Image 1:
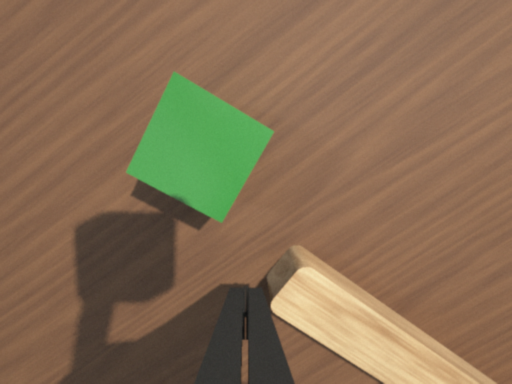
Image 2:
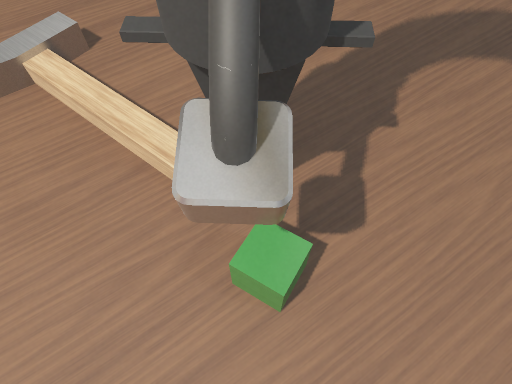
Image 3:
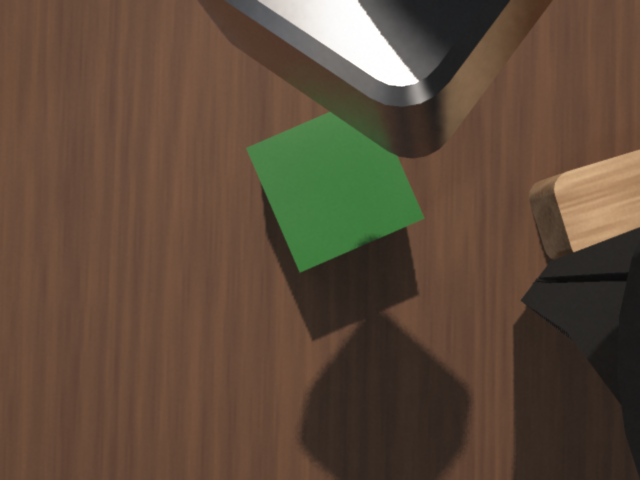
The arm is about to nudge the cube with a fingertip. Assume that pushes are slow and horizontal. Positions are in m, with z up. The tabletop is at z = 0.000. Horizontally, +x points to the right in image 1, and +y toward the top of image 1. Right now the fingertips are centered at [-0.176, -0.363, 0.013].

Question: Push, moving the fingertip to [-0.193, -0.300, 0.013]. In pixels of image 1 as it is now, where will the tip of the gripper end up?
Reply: [203, 168]

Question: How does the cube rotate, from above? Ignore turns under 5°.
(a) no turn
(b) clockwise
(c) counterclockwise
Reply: a
